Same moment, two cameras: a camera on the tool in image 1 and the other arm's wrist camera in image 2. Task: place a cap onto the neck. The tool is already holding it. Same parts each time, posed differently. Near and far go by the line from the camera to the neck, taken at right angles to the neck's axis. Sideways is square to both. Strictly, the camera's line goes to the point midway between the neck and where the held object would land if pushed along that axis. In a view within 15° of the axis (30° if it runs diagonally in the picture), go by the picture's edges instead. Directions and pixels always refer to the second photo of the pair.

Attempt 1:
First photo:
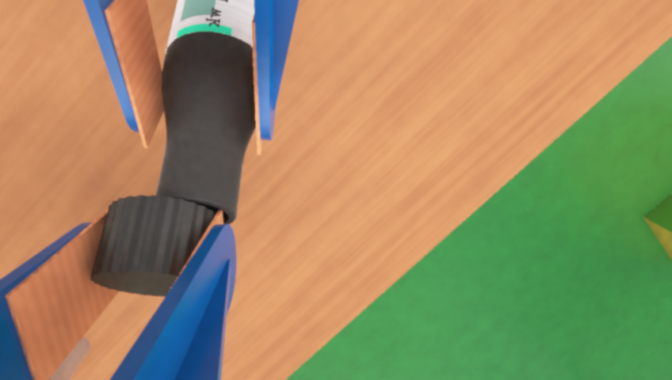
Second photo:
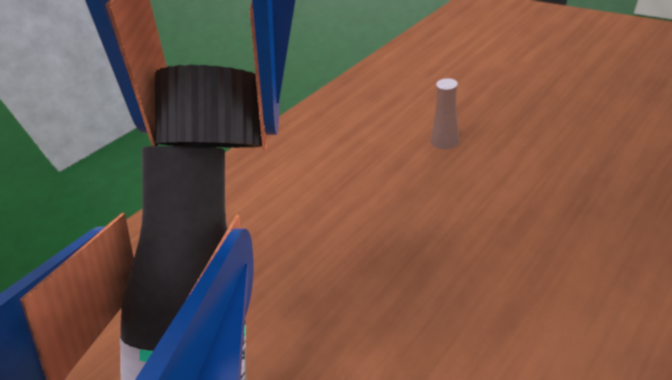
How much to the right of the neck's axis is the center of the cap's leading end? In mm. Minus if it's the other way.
6.5
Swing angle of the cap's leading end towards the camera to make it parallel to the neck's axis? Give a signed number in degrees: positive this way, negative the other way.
0
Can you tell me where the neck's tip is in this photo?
(184, 148)

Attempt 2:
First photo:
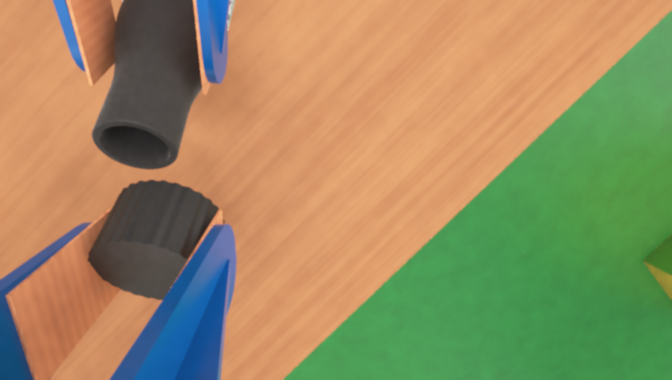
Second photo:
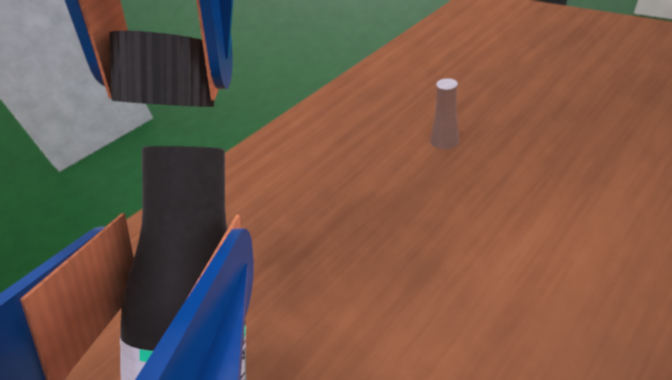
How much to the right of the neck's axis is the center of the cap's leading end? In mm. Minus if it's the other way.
-4.7
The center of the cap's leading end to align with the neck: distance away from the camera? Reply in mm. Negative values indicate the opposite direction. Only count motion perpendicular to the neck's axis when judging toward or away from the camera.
-12.9
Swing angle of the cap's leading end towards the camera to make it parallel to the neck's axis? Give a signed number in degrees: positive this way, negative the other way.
9
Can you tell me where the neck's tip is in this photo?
(184, 148)

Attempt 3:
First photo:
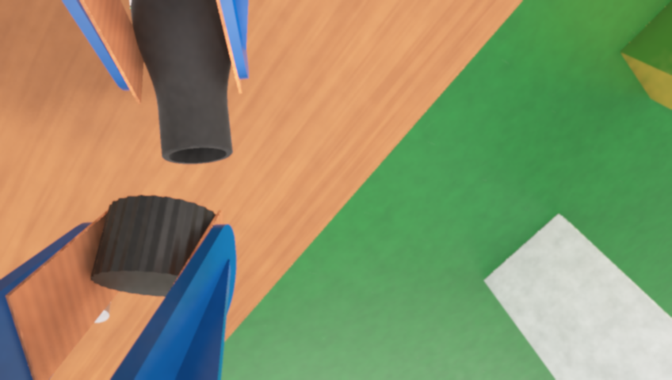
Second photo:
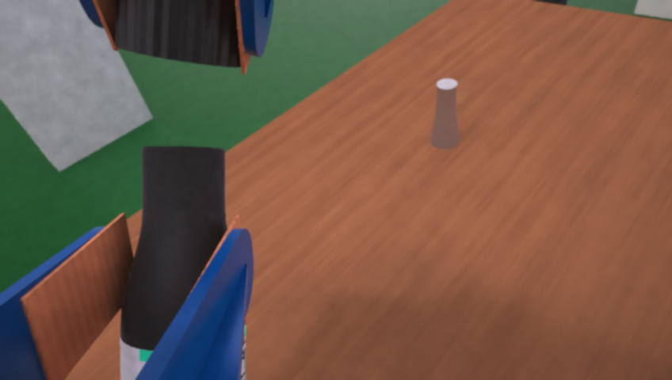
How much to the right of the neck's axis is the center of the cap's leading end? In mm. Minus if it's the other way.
-0.1
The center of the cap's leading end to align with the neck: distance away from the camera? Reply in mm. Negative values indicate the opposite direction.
16.2
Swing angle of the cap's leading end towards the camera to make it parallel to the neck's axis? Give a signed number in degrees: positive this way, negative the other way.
18
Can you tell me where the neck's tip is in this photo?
(184, 148)

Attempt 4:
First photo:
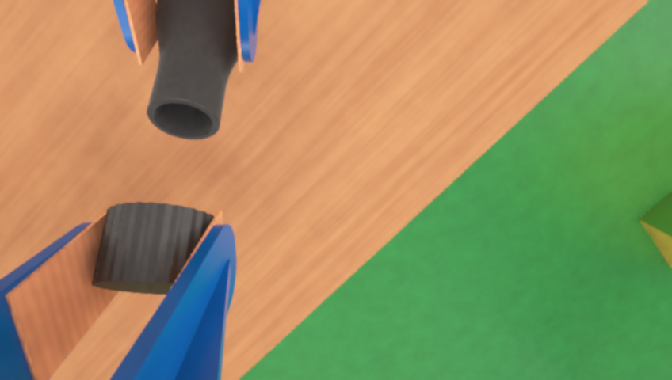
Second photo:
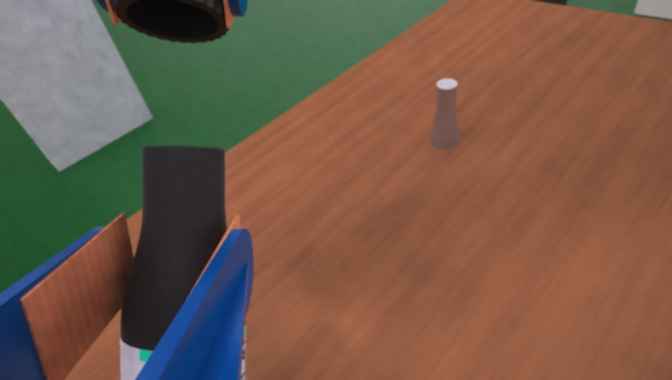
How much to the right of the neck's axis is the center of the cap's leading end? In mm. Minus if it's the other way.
-2.3
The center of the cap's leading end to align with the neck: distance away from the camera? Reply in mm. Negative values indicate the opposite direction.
1.7
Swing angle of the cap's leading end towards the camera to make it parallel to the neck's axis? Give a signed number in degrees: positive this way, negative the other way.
-7
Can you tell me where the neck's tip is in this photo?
(184, 148)

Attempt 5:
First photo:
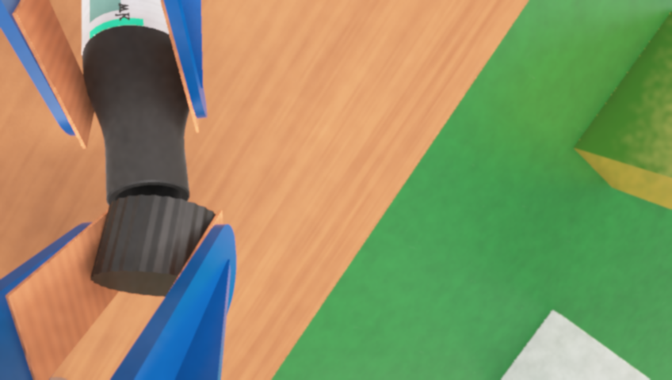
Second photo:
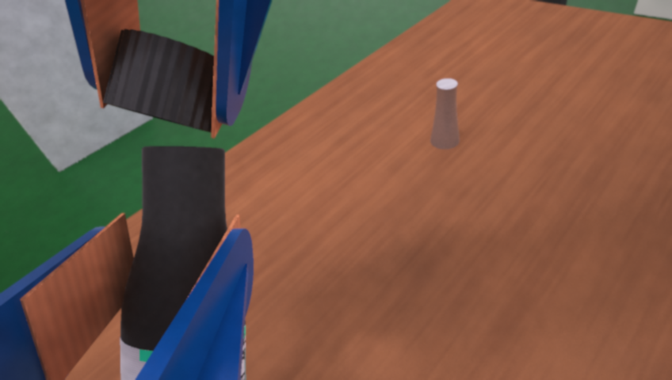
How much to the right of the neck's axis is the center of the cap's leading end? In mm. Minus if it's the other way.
-5.1
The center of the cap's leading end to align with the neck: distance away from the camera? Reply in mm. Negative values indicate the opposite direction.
0.8
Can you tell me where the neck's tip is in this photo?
(184, 148)
